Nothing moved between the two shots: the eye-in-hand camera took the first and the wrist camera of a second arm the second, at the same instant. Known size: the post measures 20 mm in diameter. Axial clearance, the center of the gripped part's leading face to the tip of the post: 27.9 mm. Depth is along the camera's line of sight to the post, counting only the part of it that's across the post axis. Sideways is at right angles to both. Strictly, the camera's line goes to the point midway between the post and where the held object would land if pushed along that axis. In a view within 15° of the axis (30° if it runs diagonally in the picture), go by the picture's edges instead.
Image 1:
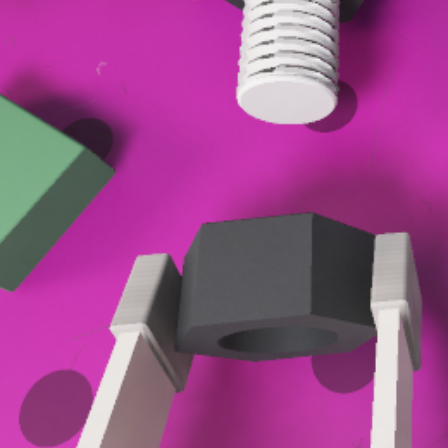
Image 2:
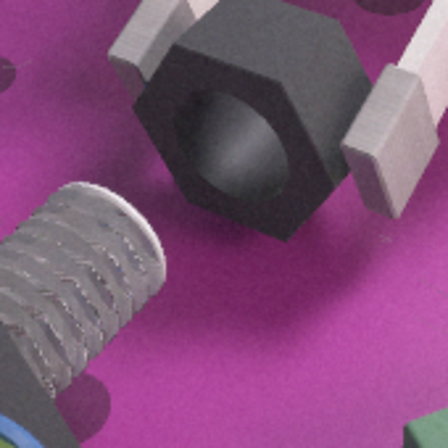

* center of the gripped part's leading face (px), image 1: (283, 246)
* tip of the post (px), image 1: (287, 103)
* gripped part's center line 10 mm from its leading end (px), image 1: (281, 300)
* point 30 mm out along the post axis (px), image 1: (280, 250)
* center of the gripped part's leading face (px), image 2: (230, 146)
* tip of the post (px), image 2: (111, 237)
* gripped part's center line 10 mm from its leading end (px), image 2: (265, 109)
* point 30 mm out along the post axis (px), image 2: (233, 117)
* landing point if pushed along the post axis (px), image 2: (117, 260)
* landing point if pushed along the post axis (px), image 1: (289, 113)
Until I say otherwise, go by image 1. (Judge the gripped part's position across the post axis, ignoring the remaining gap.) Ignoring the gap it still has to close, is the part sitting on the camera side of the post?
No
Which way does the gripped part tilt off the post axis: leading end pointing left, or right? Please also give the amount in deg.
1° left
